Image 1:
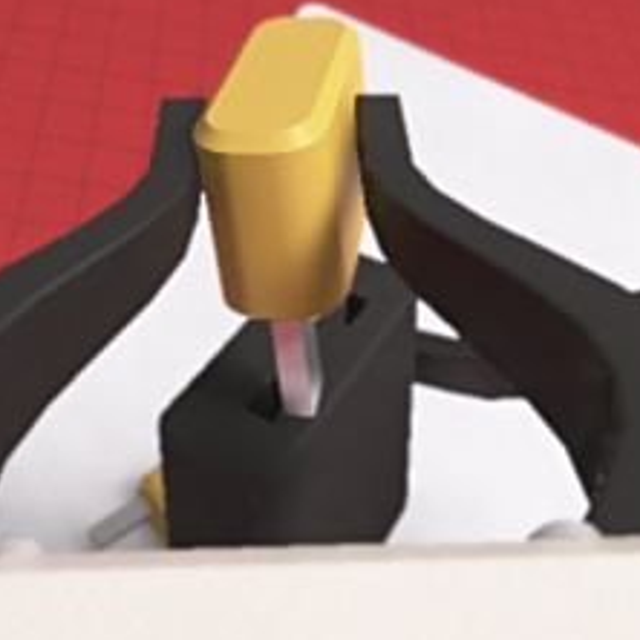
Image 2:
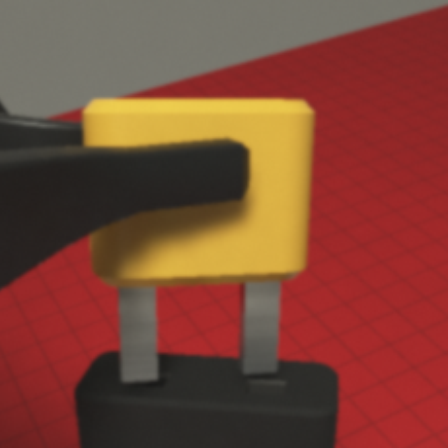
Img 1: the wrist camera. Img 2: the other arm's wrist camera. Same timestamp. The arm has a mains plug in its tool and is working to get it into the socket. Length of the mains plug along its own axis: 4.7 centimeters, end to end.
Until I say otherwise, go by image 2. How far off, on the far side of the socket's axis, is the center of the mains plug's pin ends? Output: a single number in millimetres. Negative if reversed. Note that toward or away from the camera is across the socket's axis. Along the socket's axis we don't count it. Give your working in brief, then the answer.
Image 2: leading end at (199, 375), socket at (206, 383)
Image 1: leading end at (319, 346), socket at (311, 349)
Let g be the gap along the axis, d the offset away from image 2's camera, and s the offset to the right in image 2
s ≈ -1.3 mm
In image 2 it looks 1.4 mm out along the axis: 0.88 g + 0.47 d = 1.4
In image 1 it looks 1.2 mm across the axis (right is positive): -0.93 d + 0.37 s = 1.2
Solving: g = 2.6 mm, d = -1.8 mm
Final answer: -1.8
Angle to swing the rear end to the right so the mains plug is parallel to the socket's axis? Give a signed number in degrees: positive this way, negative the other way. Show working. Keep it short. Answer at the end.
Leading end at (199, 375)
30 mm back along its center line: (198, 207)
If it were straight, that would be at (196, 212)
The difference has a component of 2.5 px to the right
At about 6.06 px/mm, that's 2.5 / 6.06 = 0.4 mm
Its rear end leans asin(0.4 / 30) = 1° that way, so its leading end points to the left
Final answer: -1
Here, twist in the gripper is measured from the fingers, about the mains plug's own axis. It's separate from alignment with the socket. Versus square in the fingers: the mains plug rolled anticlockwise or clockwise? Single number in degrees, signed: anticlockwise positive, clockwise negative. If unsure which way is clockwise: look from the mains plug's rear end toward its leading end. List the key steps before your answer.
Across its leading end, its midline runs from (121, 380) to (273, 370)
Square in the fingers, that would run from (125, 387) to (266, 364)
So it's rolled about 14° clockwise
Final answer: -14
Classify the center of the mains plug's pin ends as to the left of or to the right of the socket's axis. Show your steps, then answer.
Leading end at (199, 375), socket at (206, 383)
Gap along the axis ≈ 2.6 mm
Pushed straight in, it lands at (199, 387)
Its miss has a component of 6.9 px to the left
Scale that way ≈ 5.4 px/mm
Offset = 6.9 / 5.4 = 1.3 mm
Final answer: left
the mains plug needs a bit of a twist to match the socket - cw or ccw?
cw
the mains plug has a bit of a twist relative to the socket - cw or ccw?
ccw
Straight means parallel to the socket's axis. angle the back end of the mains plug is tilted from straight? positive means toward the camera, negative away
-7°
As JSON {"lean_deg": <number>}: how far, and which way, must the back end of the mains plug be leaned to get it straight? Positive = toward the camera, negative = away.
{"lean_deg": 7}
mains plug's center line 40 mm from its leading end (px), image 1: (287, 112)
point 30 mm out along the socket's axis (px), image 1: (311, 188)
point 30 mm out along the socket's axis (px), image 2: (204, 224)
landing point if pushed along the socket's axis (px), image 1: (319, 358)
